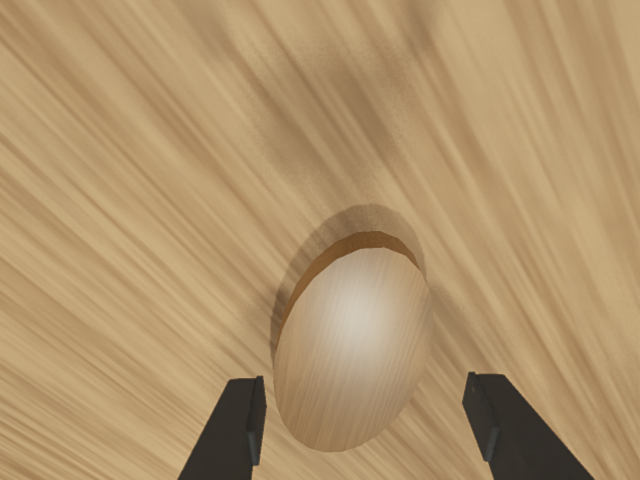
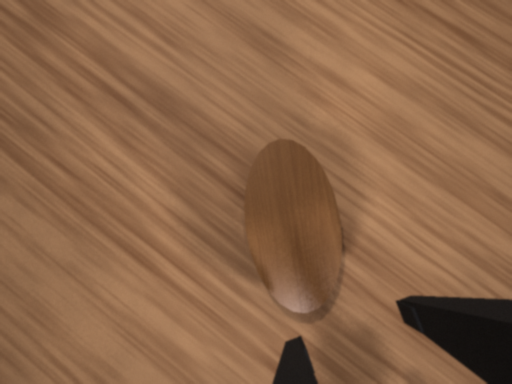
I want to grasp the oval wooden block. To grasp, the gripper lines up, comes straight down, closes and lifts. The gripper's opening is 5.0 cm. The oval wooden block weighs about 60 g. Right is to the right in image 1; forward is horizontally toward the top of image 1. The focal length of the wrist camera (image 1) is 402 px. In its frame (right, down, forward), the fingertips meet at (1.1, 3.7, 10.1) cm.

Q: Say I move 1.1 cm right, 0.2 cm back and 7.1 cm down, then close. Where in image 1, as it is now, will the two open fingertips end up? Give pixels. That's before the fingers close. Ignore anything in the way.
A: (312, 255) and (435, 253)

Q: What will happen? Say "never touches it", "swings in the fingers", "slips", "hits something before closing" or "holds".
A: slips

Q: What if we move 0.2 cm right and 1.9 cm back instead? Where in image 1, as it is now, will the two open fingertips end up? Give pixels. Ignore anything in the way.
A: (277, 439) and (460, 435)

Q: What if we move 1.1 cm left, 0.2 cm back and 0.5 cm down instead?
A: (228, 382) and (416, 378)

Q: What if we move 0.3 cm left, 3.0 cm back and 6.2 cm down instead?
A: (280, 322) and (398, 320)

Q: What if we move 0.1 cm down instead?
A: (265, 387) and (463, 383)
